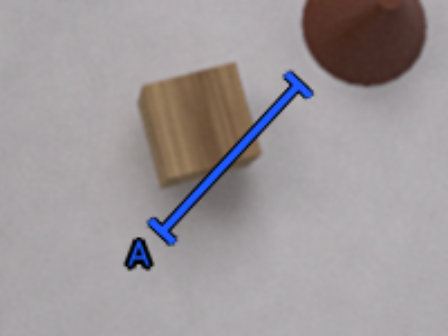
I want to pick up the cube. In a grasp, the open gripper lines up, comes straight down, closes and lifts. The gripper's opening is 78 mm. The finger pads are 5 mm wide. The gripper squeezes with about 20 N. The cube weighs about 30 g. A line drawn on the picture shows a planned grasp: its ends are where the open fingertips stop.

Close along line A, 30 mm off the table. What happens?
It slips out as the fingers close.
